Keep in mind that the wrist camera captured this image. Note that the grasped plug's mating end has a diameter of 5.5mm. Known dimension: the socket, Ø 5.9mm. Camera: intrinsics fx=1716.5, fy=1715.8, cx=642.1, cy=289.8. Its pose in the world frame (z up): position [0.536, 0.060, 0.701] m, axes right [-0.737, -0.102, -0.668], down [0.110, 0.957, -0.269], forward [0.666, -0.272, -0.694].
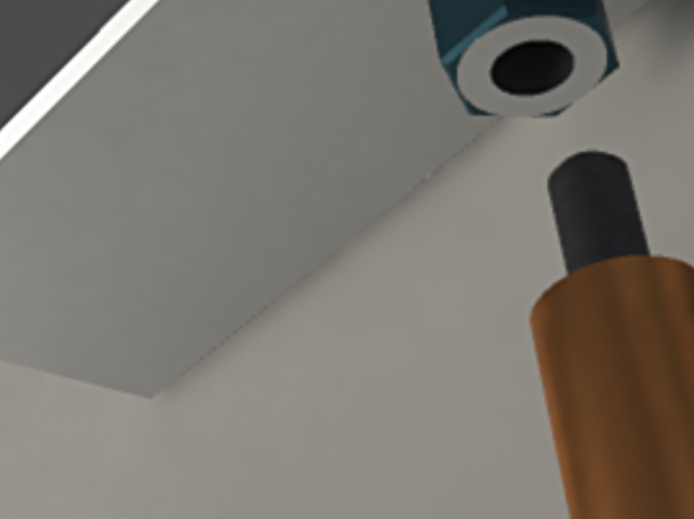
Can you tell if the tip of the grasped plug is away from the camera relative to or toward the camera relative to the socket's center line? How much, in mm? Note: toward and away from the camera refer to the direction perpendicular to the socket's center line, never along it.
2 mm away
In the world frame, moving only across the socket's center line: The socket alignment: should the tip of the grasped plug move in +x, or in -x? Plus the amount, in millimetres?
1 mm +x
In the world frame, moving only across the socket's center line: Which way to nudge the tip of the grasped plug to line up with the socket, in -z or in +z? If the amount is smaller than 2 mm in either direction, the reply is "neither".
+z
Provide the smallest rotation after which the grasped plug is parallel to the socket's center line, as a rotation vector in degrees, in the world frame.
[0, 0, 0]
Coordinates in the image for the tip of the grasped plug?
(585, 168)
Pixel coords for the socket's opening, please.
(532, 67)
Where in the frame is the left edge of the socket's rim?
(490, 77)
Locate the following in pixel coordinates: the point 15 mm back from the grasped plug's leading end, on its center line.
(632, 361)
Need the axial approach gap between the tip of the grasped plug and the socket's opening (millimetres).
8
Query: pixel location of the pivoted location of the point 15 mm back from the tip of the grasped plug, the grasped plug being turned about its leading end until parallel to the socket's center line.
(632, 361)
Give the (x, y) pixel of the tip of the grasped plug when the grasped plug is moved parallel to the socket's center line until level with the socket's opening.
(563, 75)
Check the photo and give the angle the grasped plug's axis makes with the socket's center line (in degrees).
0.0
